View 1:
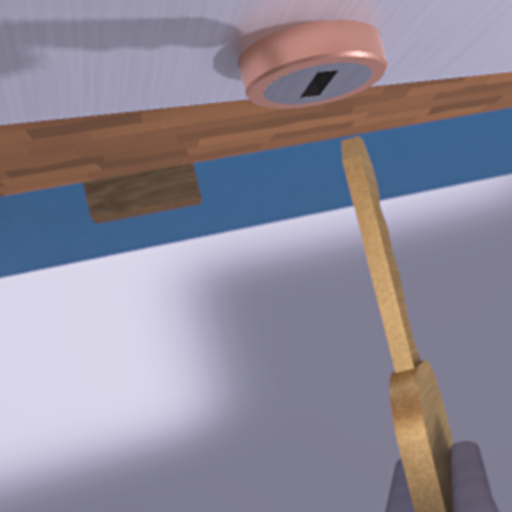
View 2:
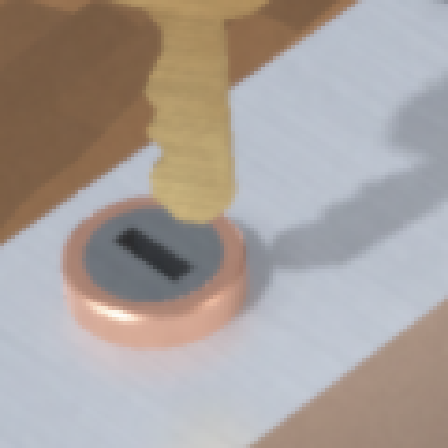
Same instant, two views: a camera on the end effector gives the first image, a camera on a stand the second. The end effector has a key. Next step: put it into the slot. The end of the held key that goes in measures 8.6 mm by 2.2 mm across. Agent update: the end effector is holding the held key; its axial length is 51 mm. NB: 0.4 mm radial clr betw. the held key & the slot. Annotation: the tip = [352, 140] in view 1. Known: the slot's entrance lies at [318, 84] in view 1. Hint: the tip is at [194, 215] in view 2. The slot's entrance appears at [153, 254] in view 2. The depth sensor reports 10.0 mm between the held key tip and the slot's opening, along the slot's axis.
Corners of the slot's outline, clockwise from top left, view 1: [317, 71], [339, 69], [319, 95], [299, 97]
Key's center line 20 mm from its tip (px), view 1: [392, 297]
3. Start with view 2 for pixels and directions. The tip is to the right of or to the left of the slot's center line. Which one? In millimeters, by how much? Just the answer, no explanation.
4.5 mm right
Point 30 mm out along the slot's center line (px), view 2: [134, 36]
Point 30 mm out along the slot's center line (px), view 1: [372, 304]
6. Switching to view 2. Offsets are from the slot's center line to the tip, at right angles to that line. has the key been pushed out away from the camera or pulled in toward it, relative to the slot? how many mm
pulled in toward the camera, 5.2 mm
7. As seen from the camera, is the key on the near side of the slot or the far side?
near
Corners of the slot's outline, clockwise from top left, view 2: [112, 240], [132, 226], [195, 268], [175, 282]
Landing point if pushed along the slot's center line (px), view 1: [333, 63]
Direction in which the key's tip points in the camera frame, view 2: [-0.05, 0.71, 0.70]
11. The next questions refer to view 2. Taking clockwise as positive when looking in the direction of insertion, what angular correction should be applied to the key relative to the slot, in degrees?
30°
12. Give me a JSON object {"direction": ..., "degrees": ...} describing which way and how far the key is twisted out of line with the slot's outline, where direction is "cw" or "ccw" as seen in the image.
{"direction": "ccw", "degrees": 30}
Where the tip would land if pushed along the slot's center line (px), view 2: [200, 285]
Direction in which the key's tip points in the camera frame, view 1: [-0.25, -0.97, 0.06]
